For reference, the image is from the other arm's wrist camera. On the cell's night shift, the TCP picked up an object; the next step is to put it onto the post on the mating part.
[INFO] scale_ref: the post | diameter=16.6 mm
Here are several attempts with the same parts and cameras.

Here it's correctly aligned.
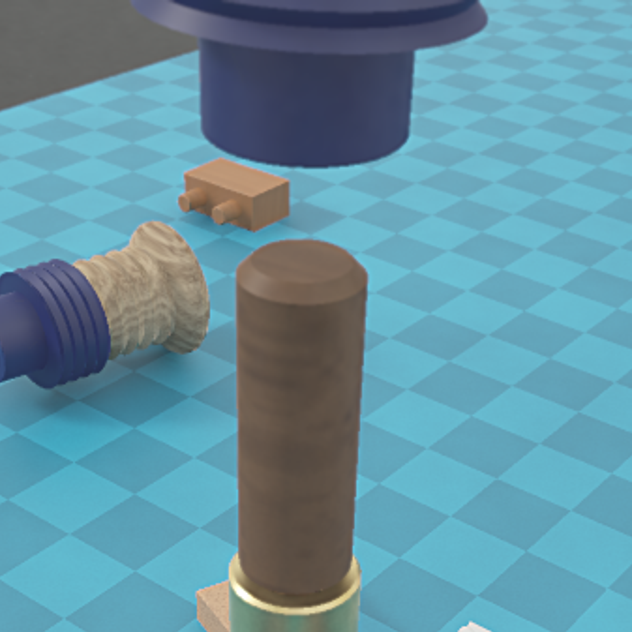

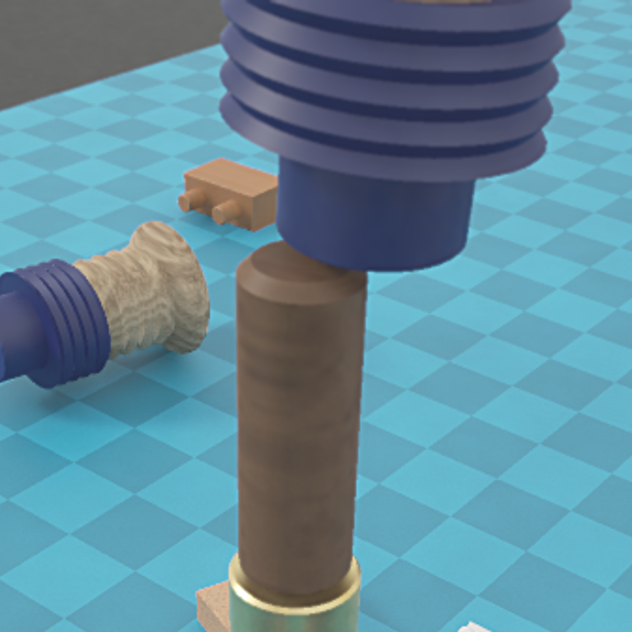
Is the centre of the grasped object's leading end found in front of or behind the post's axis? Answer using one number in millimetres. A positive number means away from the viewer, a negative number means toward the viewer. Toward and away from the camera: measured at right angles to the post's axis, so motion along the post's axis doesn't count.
5.1
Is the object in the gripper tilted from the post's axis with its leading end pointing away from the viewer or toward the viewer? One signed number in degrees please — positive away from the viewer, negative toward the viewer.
0.5
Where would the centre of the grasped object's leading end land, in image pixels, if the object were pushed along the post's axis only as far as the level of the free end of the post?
(370, 245)

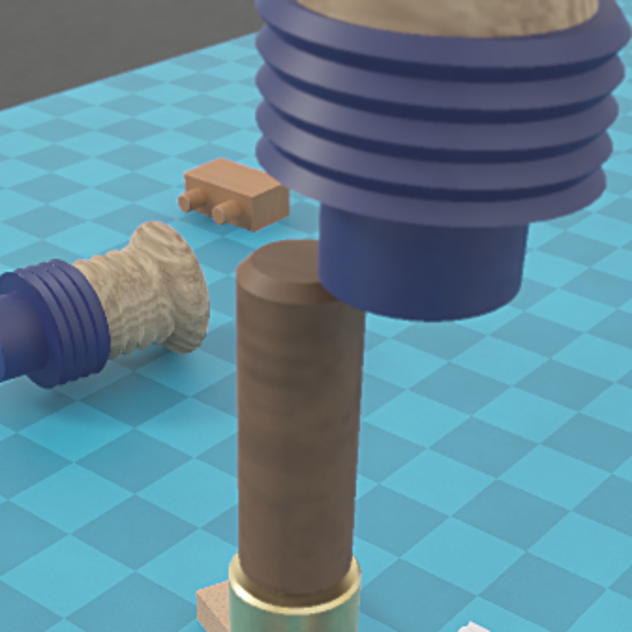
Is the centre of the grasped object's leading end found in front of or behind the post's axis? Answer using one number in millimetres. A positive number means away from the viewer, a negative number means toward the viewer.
-6.7
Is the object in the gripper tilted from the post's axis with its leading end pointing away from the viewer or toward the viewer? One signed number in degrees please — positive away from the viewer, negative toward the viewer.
0.0
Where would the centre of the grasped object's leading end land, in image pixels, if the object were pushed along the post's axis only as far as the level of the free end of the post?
(418, 289)

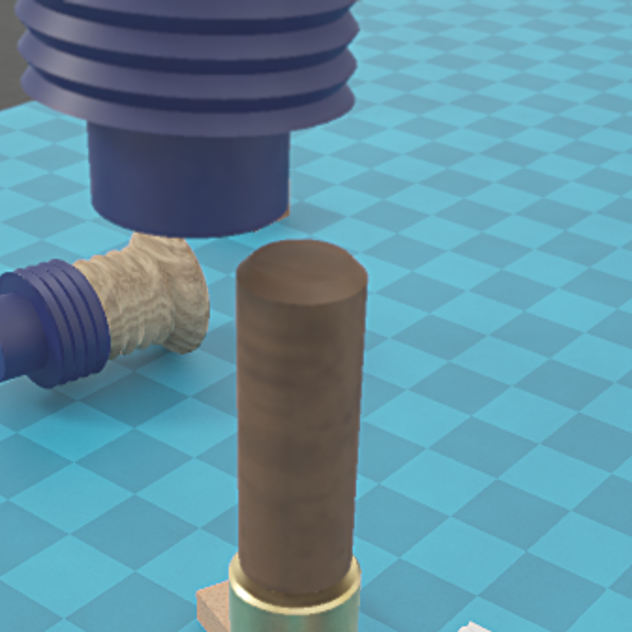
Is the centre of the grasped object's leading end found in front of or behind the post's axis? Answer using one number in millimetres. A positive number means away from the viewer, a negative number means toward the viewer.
4.9
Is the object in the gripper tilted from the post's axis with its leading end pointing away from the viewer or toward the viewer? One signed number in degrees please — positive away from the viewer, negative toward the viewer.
-1.9
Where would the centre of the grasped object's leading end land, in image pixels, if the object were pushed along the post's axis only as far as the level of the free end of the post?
(191, 242)

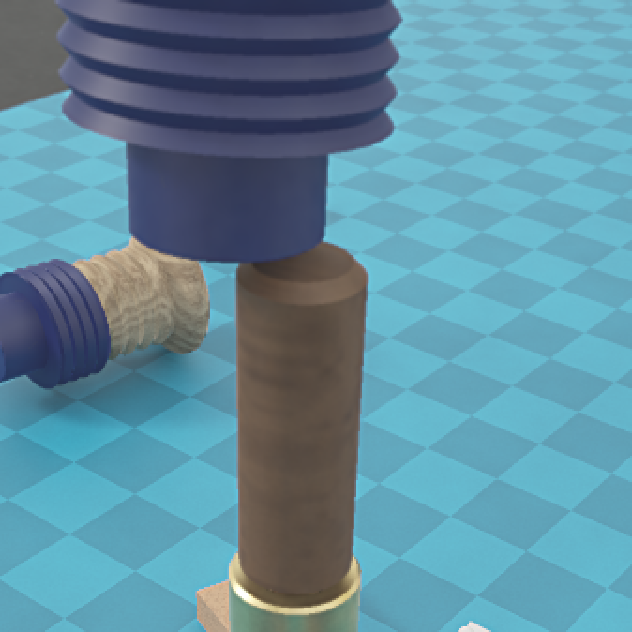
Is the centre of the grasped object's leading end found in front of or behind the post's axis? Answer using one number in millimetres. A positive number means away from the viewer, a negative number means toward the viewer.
2.2
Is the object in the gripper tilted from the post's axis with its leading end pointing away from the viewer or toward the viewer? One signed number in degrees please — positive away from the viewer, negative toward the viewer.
-5.2
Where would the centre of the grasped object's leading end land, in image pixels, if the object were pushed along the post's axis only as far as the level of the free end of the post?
(228, 251)

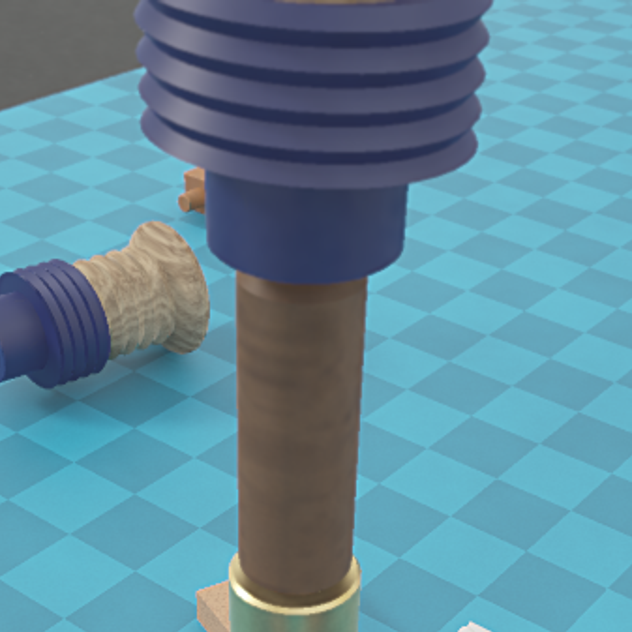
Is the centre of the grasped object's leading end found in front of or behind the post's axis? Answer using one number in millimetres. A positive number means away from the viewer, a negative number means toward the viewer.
-0.2
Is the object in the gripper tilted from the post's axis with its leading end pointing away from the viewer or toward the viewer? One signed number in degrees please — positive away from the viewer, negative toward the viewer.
0.0
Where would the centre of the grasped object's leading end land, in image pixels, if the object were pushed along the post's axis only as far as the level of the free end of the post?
(304, 260)

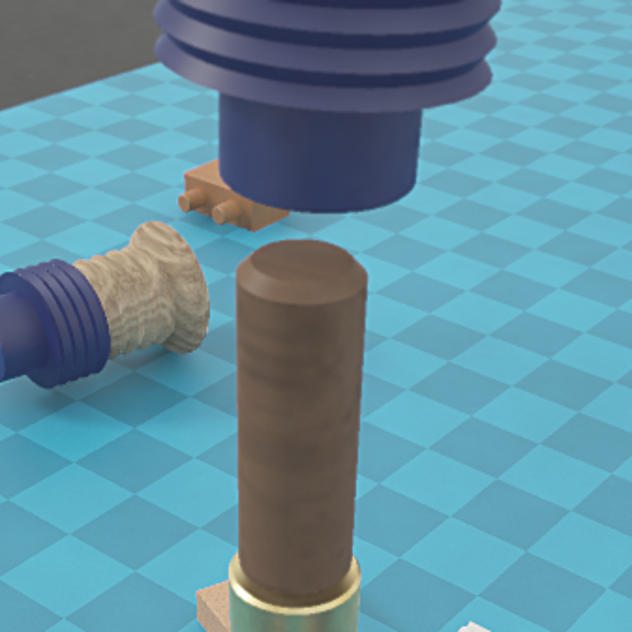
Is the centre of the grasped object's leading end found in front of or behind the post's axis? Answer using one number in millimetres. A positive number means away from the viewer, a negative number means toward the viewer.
4.9
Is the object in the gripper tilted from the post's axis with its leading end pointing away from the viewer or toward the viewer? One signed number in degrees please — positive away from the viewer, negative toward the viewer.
0.2
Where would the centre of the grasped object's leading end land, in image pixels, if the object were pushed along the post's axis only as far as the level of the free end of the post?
(315, 244)

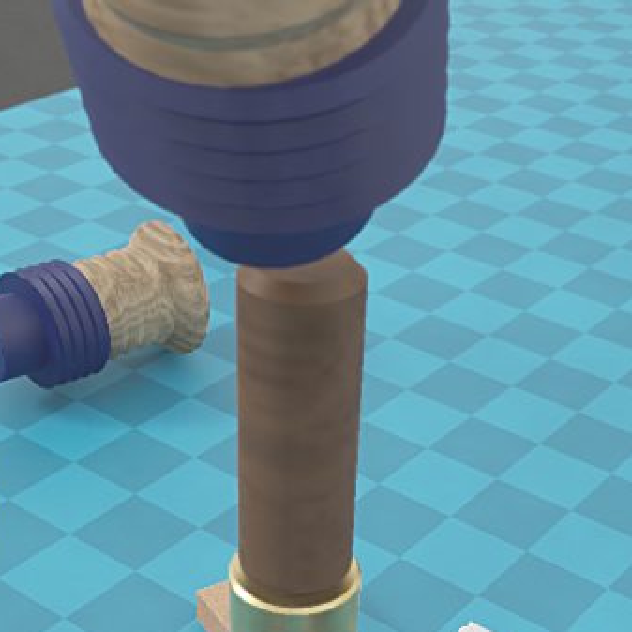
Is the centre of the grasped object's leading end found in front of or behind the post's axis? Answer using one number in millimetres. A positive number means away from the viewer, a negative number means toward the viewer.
-1.4
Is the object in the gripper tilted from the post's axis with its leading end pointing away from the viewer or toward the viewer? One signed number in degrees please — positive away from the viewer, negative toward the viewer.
27.4
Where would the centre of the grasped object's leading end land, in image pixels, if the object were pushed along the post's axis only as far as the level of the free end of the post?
(277, 264)
